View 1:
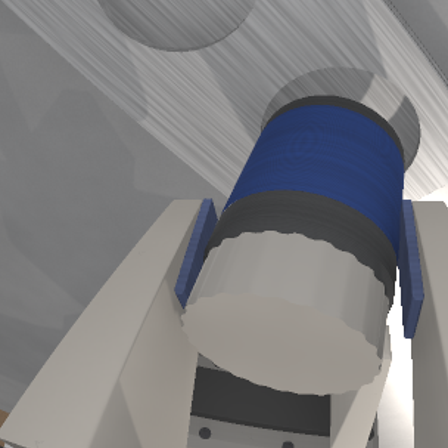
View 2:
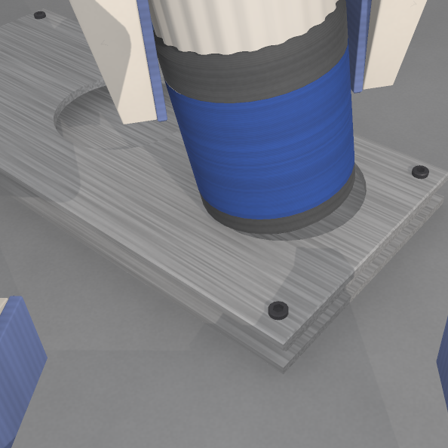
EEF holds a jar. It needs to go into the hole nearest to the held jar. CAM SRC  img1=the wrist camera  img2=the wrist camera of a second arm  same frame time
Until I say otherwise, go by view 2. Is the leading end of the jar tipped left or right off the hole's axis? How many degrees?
Right, 8 degrees

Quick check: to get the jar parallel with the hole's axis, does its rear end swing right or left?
Right

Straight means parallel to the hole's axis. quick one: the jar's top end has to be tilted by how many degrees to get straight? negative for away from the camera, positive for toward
-2°

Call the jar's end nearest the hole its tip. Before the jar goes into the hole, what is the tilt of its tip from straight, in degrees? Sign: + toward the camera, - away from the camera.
-2°

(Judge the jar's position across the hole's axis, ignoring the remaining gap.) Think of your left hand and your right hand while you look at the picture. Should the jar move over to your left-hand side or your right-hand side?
It should move over to the right-hand side.

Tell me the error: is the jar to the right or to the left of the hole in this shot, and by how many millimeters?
To the left, 1.3 millimeters

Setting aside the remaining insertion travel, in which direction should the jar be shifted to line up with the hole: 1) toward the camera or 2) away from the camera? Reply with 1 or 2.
2

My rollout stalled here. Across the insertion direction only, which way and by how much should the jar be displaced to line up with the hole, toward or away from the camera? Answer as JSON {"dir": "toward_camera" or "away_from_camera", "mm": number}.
{"dir": "away_from_camera", "mm": 3.6}
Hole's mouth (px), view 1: (340, 139)
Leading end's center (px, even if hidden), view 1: (332, 155)
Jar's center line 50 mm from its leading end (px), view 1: (284, 330)
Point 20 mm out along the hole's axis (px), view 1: (339, 193)
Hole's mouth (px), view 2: (283, 184)
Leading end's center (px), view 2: (278, 186)
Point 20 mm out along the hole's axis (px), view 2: (283, 111)
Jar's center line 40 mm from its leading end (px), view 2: (248, 19)
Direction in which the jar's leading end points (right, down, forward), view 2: [0.16, 0.65, 0.75]
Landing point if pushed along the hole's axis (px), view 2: (278, 193)
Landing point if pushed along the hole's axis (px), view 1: (332, 149)

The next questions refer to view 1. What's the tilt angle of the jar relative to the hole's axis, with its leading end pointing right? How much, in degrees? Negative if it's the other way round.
8

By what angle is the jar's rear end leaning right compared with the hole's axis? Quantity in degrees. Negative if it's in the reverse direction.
-8
